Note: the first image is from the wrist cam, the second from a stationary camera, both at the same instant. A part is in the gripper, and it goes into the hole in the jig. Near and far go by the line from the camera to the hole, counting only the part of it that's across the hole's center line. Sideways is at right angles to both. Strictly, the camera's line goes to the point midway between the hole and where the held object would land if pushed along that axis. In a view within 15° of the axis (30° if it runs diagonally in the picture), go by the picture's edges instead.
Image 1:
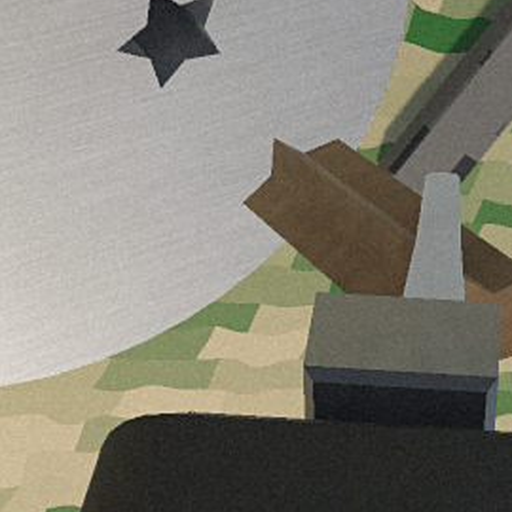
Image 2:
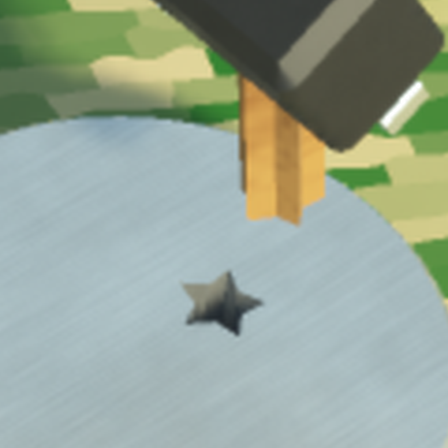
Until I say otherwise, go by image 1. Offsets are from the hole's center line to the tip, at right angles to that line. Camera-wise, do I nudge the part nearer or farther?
nearer
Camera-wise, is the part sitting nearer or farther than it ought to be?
farther
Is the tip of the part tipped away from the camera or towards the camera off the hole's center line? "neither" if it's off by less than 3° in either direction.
Away
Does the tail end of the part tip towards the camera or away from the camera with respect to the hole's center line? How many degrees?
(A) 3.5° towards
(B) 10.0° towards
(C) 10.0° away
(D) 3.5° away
B
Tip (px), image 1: (298, 184)
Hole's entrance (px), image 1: (173, 35)
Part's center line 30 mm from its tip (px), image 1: (402, 267)
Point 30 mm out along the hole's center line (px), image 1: (257, 128)
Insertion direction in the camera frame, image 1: [-0.52, -0.50, 0.69]
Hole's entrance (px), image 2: (219, 303)
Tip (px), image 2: (280, 201)
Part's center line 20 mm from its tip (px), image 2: (279, 121)
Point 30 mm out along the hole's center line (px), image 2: (237, 204)
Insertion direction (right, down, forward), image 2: [-0.04, 0.68, 0.73]
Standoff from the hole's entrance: 35.6 mm
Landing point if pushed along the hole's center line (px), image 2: (257, 318)
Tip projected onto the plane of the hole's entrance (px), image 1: (197, 71)
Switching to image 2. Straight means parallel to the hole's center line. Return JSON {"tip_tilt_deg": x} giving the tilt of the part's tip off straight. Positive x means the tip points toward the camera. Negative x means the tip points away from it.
{"tip_tilt_deg": 7.1}
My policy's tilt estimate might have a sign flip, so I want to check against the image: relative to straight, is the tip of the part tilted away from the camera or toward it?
The tip is tilted toward the camera.
